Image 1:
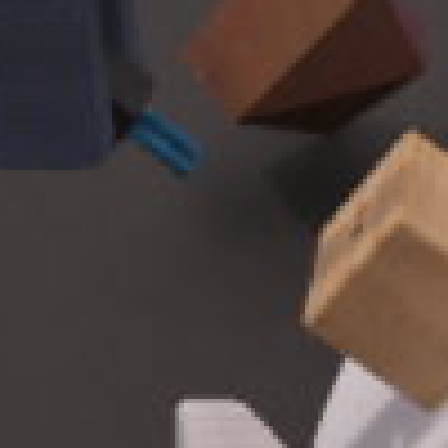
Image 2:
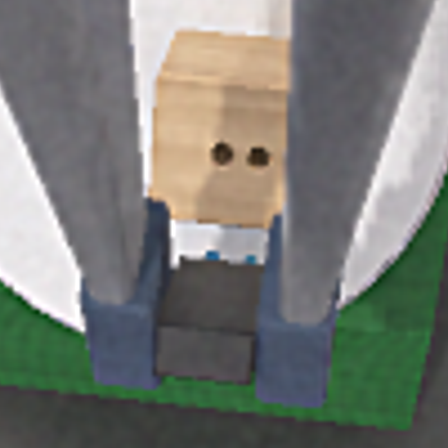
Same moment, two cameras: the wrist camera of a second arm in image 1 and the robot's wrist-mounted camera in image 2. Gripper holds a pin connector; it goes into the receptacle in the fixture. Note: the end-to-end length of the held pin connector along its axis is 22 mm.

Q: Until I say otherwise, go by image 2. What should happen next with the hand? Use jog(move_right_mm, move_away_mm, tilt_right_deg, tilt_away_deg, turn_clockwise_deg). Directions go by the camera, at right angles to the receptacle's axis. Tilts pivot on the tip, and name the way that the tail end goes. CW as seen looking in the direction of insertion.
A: jog(-1.6, -3.6, 1, 4, 0)
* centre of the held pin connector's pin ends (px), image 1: (192, 164)
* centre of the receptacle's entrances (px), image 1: (356, 224)
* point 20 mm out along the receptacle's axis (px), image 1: (165, 90)
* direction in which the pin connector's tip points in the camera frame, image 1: [0.78, 0.62, 0.07]
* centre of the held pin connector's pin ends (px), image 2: (231, 259)
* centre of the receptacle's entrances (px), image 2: (240, 157)
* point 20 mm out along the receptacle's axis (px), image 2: (216, 242)
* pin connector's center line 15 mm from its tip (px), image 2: (213, 321)
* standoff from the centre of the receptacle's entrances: 1.44 cm
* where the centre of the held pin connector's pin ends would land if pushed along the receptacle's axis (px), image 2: (247, 198)
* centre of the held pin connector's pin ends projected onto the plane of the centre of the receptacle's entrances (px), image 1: (329, 260)

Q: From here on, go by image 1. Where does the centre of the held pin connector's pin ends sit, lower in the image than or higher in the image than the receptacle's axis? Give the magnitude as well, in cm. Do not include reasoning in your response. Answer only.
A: 0.39 cm lower
